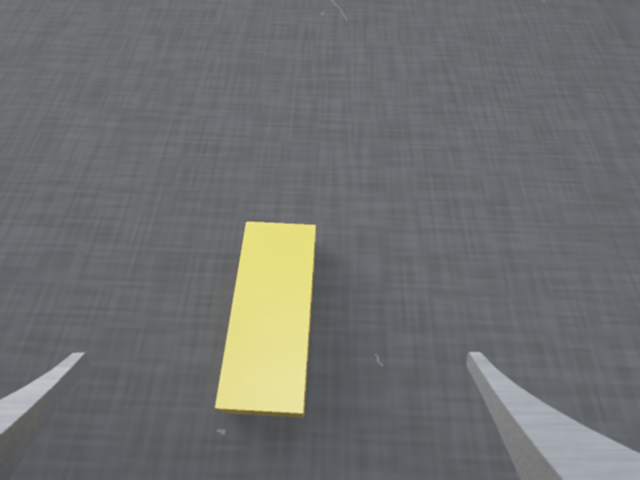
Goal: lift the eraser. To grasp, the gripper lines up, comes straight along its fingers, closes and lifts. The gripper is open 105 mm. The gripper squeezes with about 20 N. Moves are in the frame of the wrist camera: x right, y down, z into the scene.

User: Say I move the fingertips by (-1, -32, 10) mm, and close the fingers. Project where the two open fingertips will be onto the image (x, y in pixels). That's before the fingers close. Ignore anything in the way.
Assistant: (104, 242) and (451, 242)

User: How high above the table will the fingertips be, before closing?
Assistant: 25 mm

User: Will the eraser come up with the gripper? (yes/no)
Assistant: no

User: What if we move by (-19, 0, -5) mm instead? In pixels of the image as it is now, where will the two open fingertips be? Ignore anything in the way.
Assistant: (3, 364) and (403, 363)

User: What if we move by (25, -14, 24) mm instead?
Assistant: (203, 296) and (513, 296)
